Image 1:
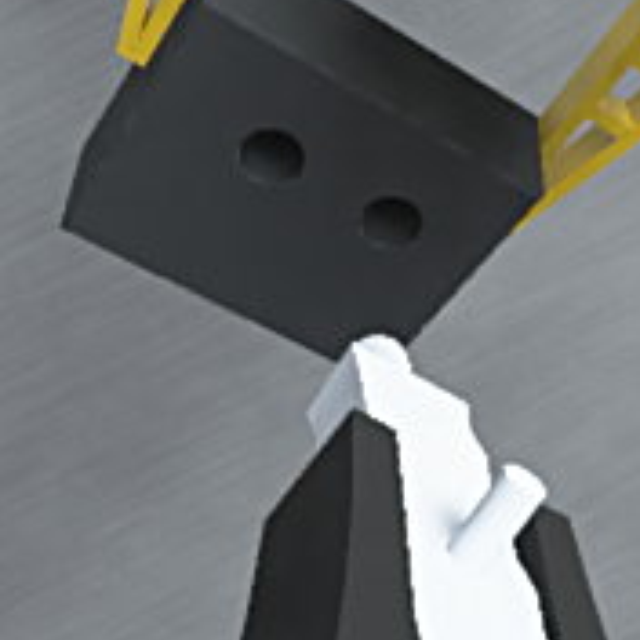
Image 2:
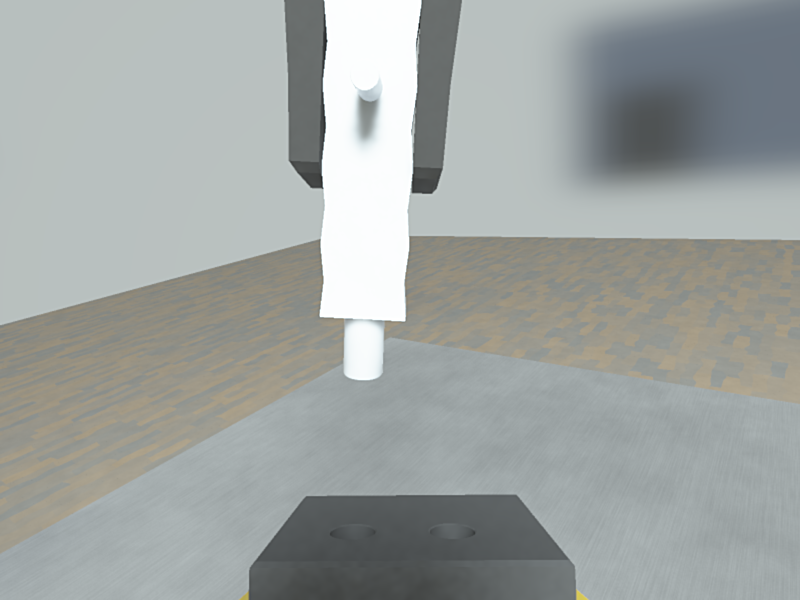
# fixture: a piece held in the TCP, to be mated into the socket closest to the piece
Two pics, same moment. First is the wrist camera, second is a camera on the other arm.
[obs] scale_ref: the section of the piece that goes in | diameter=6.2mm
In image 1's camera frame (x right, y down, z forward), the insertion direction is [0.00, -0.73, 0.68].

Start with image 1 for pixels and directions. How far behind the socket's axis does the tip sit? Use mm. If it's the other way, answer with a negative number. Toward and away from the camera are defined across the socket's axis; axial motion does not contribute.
-1.0
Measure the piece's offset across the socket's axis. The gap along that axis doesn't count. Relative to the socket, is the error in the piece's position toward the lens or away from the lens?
Toward the lens
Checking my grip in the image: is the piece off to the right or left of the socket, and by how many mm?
Left, 1.2 mm
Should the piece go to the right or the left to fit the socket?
It should go to the right.
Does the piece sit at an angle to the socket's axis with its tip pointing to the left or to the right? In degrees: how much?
left, 7°
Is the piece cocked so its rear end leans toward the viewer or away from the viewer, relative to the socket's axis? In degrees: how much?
toward, 18°
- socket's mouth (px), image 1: (391, 223)
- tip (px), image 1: (375, 363)
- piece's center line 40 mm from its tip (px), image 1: (432, 586)
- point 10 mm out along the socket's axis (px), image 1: (389, 281)
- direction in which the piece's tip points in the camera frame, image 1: [-0.14, -0.48, 0.87]
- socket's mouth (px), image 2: (352, 531)
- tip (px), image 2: (362, 373)
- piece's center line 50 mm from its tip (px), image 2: (374, 29)
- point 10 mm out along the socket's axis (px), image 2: (352, 464)
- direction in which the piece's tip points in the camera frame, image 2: [-0.05, 0.98, 0.22]
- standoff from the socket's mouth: 24.0 mm
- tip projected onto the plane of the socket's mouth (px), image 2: (362, 531)
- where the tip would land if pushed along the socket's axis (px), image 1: (380, 215)
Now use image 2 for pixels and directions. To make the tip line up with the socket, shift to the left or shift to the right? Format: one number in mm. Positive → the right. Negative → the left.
-1.5
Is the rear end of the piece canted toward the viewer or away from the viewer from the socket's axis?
toward
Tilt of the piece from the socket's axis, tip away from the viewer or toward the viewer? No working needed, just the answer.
away
